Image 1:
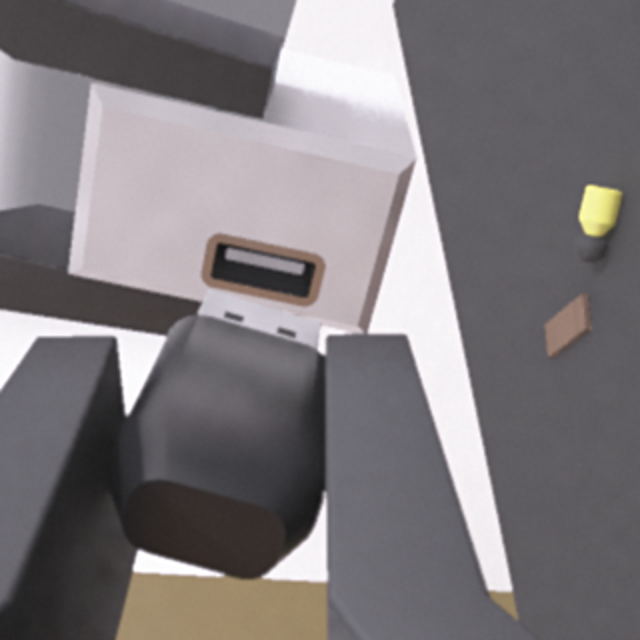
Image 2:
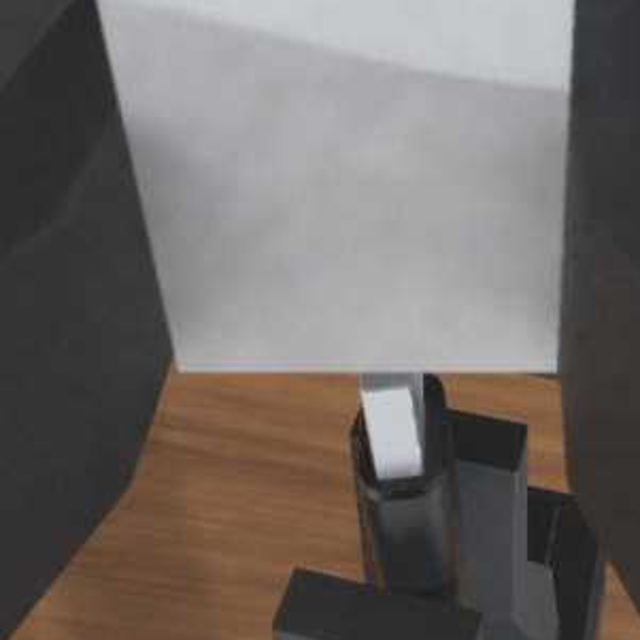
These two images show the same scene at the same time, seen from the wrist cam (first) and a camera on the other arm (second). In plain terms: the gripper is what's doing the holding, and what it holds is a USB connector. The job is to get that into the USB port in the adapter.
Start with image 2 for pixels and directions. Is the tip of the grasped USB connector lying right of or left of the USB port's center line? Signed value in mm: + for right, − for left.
3.3

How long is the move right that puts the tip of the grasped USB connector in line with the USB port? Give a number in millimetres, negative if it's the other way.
-3.3

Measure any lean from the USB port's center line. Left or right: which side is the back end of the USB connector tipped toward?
Right

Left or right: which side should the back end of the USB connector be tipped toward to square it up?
Left

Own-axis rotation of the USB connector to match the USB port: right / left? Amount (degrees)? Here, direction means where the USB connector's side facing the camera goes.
Left, 4 degrees

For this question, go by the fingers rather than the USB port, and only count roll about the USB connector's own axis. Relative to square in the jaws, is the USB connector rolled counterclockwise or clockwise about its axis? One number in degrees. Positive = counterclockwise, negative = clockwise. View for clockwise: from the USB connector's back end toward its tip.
-17

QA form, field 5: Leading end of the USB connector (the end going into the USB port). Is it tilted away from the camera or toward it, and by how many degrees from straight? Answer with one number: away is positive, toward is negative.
4°

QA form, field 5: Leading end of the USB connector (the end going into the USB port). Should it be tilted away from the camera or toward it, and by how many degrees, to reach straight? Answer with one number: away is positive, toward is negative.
-4°

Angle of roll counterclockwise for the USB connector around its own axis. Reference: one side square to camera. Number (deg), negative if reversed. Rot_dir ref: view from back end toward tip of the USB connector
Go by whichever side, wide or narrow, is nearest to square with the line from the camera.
9
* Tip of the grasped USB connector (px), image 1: (259, 325)
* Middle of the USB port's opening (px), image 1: (263, 270)
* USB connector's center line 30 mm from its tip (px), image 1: (222, 462)
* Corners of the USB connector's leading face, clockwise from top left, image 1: (208, 288), (321, 322), (309, 360), (198, 328)
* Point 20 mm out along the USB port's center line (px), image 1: (253, 343)
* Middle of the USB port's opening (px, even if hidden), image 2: (332, 155)
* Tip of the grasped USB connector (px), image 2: (385, 338)
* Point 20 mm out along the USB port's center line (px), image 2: (348, 323)
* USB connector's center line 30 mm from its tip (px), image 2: (422, 544)
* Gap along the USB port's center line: 22.2 mm
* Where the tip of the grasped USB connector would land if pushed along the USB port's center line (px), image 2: (372, 154)
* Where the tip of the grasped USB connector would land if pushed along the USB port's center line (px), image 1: (269, 245)
